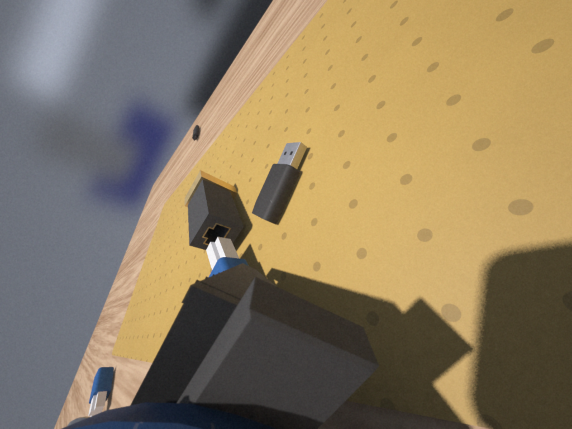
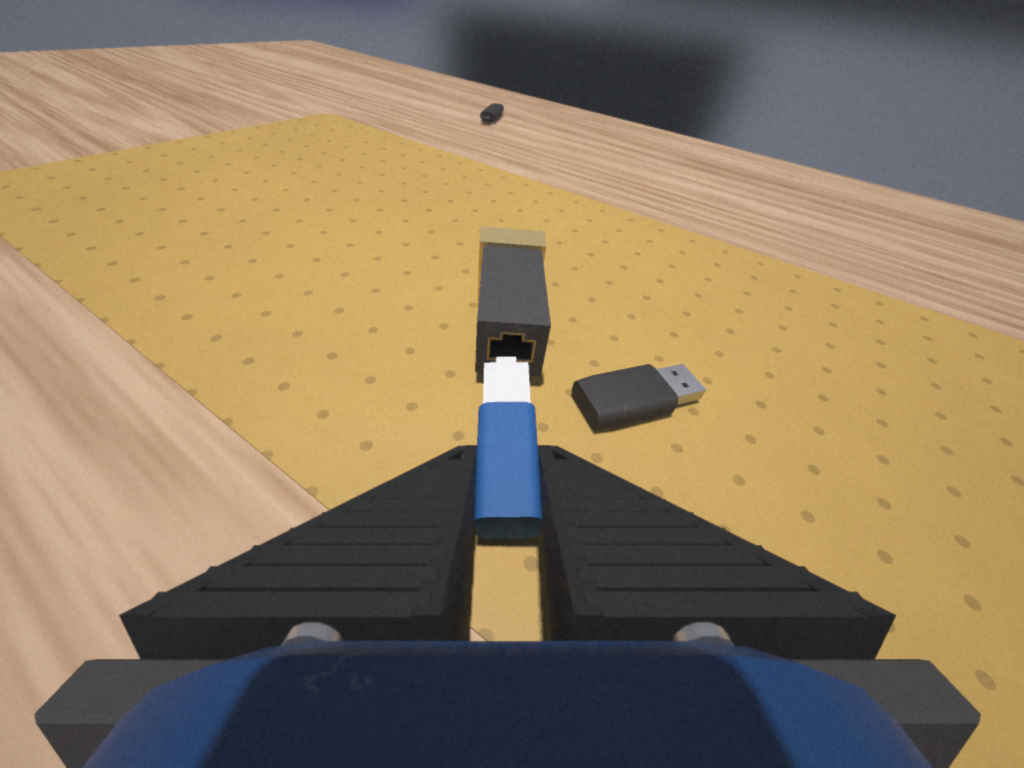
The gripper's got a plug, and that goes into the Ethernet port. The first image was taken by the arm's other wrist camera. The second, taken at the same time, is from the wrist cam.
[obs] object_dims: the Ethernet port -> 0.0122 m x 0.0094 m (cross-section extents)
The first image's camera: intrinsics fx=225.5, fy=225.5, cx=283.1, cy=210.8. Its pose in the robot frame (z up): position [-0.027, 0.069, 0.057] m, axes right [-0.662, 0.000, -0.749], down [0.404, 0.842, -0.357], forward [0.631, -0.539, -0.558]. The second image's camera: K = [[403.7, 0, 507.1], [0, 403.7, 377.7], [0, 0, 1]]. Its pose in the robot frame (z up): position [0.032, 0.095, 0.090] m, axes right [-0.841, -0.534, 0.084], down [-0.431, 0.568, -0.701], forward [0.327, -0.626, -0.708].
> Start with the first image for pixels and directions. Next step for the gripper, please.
Swing the plug's rear end 6 degrees to the left and 3 degrees nearer to the camera, pivoting on its tip. Roll it 5 degrees clockwise, as seen from its rear end. Shift the plug 1 mm nearer to the camera. Then push it straight in.
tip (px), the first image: [219, 247]
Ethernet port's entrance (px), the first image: [217, 235]
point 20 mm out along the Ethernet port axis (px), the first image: [222, 262]
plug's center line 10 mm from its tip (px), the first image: [224, 261]
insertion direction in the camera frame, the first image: [-0.36, -0.49, 0.79]
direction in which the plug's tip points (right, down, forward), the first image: [-0.45, -0.51, 0.73]
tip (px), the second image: [506, 369]
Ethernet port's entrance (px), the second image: [510, 350]
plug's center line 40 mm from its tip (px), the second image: [508, 516]
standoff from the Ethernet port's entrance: 7 mm
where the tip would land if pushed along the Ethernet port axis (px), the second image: [506, 351]
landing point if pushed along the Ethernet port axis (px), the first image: [217, 238]
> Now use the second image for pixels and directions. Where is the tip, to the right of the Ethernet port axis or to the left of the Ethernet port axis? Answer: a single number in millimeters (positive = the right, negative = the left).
-1
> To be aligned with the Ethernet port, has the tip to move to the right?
yes
